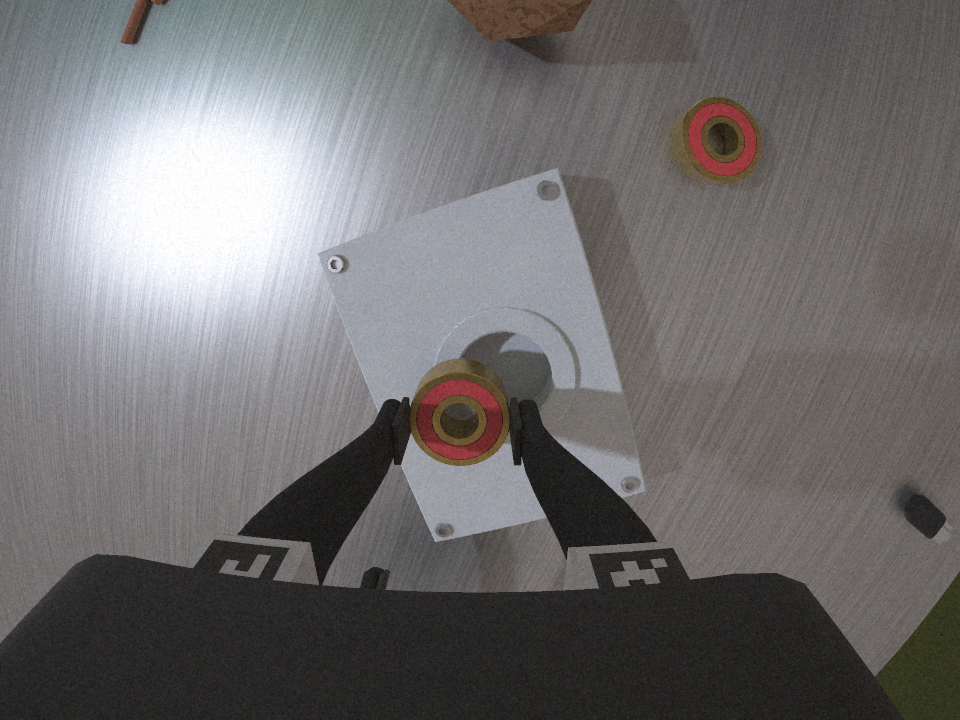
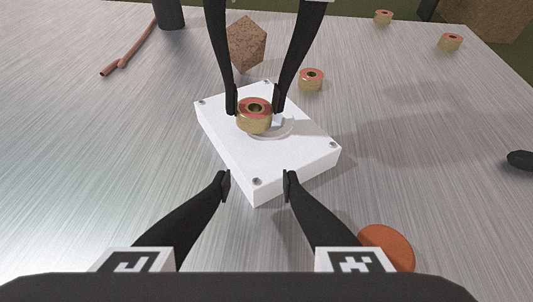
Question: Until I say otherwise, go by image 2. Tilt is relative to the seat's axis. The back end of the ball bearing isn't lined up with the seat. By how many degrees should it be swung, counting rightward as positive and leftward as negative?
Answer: -5°
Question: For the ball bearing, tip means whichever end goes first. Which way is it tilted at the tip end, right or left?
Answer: left
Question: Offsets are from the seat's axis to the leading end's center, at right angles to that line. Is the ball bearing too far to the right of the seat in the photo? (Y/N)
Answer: N
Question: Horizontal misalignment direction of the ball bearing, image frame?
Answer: left
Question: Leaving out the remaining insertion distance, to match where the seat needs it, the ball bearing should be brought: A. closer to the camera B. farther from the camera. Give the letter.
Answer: B
